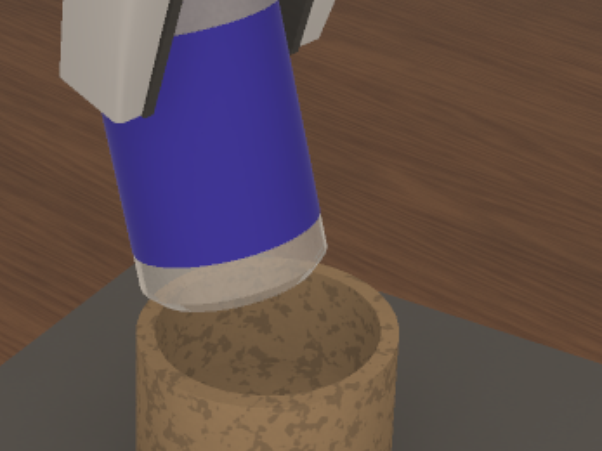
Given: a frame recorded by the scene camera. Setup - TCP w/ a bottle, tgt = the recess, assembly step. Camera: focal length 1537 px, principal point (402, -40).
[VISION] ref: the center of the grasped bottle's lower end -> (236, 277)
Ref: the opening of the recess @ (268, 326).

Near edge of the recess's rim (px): (268, 395)
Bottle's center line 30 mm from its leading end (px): (195, 78)
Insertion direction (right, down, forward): [-0.06, 0.94, 0.35]
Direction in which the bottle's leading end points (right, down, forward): [0.18, 0.97, 0.17]
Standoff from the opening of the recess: 0.98 cm
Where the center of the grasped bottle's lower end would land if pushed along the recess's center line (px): (235, 335)
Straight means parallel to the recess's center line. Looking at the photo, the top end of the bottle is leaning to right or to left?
left
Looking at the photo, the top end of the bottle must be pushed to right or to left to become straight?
right
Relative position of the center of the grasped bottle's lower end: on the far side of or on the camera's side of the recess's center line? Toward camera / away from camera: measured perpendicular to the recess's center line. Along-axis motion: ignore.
Camera's side
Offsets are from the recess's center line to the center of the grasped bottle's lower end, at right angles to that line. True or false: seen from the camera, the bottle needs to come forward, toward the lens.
False
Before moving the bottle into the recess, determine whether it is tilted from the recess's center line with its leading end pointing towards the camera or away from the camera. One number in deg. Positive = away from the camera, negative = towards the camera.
-11
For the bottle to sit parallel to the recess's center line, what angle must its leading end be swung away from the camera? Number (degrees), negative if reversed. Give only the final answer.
11
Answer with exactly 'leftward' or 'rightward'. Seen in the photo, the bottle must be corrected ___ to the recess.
rightward
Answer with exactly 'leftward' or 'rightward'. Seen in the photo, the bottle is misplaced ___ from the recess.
leftward
